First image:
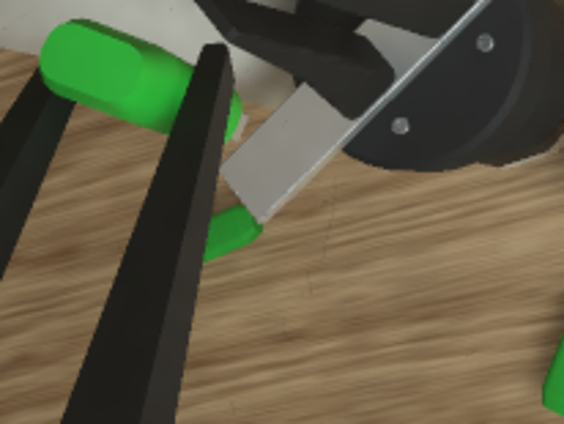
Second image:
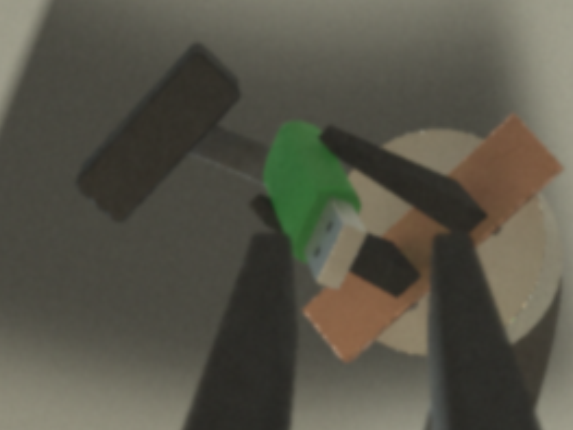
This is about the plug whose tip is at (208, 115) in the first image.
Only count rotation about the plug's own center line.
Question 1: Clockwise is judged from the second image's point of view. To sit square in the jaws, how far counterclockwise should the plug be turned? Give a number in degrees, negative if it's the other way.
-22

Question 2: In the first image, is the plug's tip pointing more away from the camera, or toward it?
away

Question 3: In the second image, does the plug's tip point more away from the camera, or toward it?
toward

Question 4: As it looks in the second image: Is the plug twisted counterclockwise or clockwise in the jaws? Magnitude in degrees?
counterclockwise, 22°

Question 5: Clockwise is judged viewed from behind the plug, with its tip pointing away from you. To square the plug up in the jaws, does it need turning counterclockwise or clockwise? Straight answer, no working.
counterclockwise
